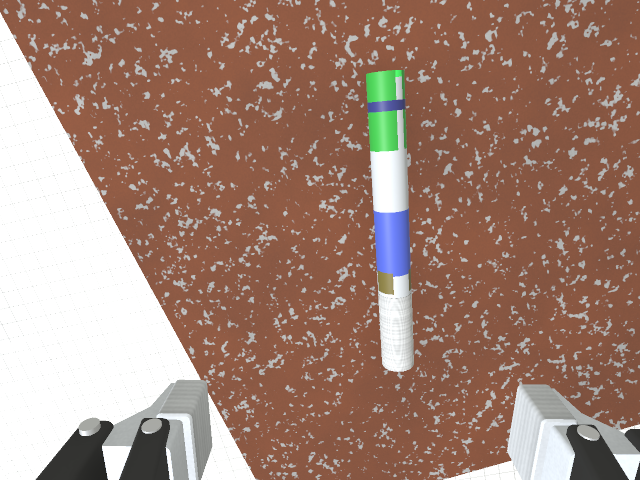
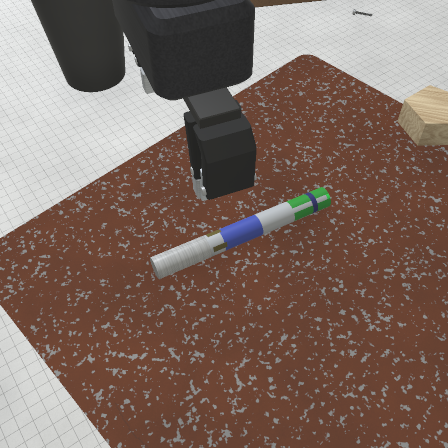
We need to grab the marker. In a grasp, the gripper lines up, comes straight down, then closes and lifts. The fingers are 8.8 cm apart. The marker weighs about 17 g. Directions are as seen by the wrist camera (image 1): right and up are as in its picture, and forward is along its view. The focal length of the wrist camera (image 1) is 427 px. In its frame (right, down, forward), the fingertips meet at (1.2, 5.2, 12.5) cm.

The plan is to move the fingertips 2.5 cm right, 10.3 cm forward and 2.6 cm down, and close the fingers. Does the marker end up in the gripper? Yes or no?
No

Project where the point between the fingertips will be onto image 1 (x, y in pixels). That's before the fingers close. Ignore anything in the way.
(388, 385)

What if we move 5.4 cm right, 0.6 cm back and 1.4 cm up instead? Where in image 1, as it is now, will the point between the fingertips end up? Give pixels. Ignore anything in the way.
(555, 377)

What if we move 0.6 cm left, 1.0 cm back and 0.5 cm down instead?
(341, 451)

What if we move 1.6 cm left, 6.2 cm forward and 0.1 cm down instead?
(309, 360)
